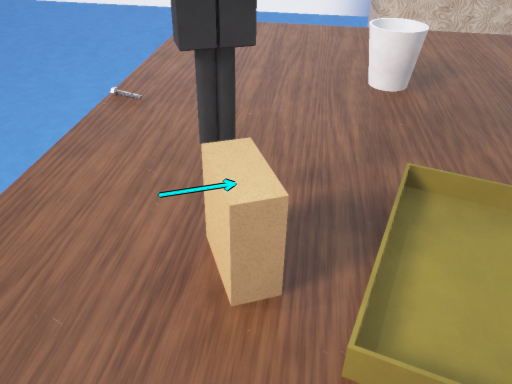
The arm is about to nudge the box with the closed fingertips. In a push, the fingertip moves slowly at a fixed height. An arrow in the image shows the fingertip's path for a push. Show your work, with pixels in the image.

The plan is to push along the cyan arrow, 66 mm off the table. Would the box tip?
Center of mass: (241, 218)
Path: (160, 195) to (233, 183)
The push is 66 mm up, and the edge of the base is 17 mm past the center of mass.
Tipping takes table friction over about 0.3, and most tables have more.
Answer: Yes.
